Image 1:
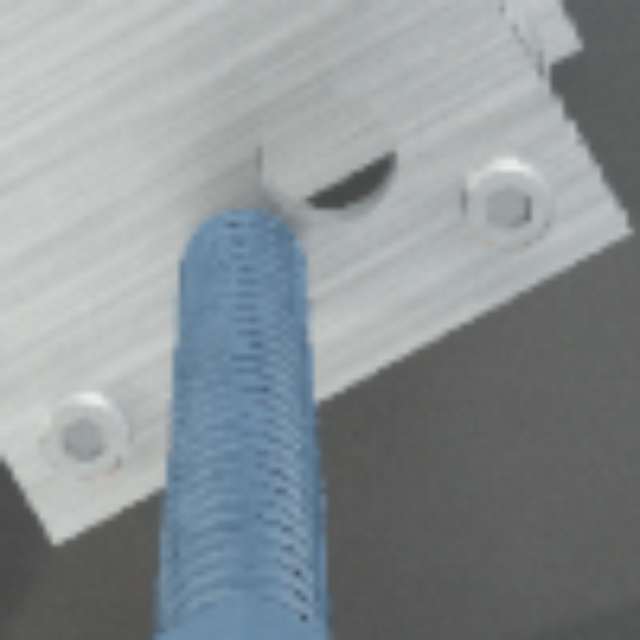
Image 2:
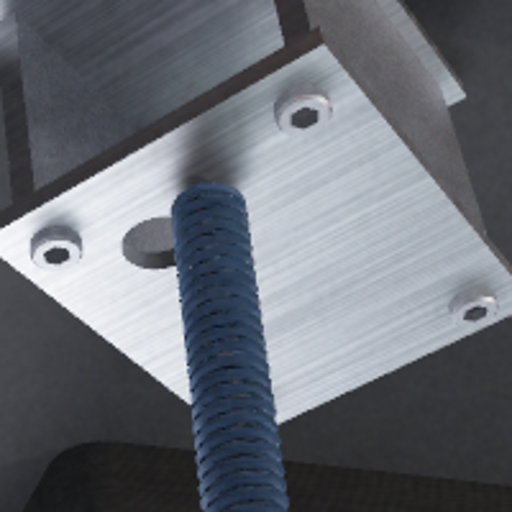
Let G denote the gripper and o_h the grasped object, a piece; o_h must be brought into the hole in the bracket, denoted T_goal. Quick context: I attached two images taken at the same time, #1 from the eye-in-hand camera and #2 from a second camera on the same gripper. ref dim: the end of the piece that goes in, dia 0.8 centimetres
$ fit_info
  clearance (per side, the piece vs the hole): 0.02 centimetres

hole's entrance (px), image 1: [327, 157]
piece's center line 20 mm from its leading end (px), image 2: [227, 365]
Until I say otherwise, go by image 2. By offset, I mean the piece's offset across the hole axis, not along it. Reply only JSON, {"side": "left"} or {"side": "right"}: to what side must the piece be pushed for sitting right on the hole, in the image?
{"side": "left"}
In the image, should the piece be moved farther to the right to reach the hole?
No
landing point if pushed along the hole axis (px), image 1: [244, 258]
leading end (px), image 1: [243, 268]
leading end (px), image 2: [208, 206]
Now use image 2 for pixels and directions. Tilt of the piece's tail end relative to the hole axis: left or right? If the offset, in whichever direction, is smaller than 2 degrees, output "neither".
left
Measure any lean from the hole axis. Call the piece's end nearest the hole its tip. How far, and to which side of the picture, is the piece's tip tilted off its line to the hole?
3° to the right
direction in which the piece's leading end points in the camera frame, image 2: [-0.08, -0.84, 0.53]
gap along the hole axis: 1.5 mm
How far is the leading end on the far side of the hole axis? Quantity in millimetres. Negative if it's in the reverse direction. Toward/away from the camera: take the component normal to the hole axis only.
-6.0
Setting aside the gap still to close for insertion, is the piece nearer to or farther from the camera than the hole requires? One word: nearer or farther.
nearer
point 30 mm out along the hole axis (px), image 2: [200, 481]
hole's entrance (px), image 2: [160, 243]
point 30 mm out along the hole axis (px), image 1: [317, 387]
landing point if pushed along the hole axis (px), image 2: [206, 195]
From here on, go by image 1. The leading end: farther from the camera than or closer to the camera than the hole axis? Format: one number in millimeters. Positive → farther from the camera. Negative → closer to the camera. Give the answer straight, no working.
6.8
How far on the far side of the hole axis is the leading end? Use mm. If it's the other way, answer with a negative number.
6.8
